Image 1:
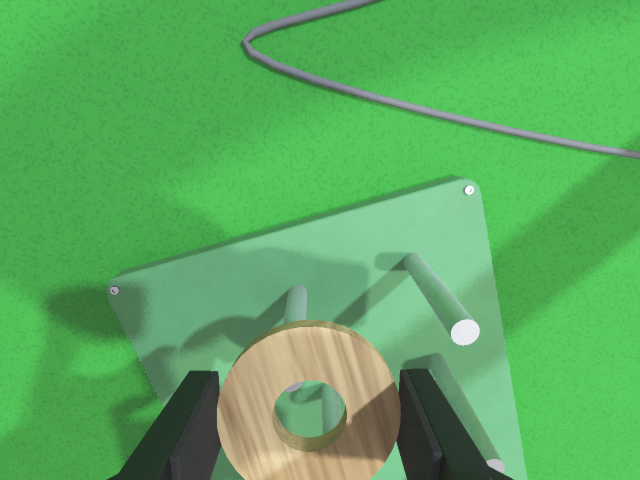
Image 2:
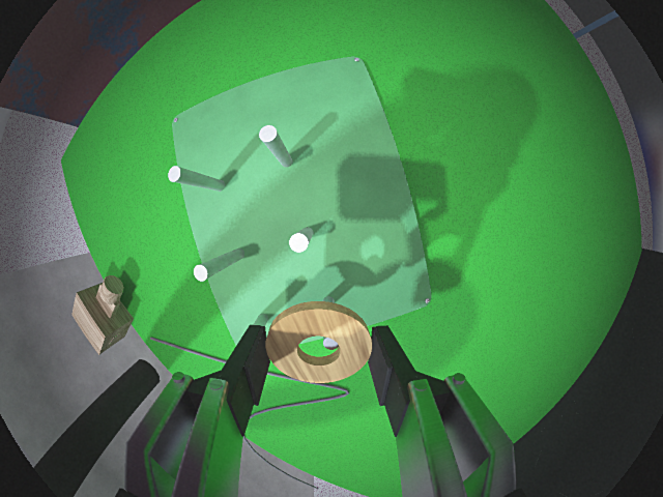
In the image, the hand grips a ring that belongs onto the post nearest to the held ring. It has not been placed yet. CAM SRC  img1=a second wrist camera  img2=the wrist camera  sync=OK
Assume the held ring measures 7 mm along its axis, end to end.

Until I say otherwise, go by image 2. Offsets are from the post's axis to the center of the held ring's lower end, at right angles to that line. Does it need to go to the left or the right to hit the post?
right

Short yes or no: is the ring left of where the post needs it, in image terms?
Yes

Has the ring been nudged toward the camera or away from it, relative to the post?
Toward it

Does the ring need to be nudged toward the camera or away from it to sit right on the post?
Away from it

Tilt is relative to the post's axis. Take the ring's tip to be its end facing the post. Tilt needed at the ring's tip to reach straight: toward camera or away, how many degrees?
Away, 12°

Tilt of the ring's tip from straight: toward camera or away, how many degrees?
Toward, 12°

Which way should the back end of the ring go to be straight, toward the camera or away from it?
Toward the camera, by 12°.
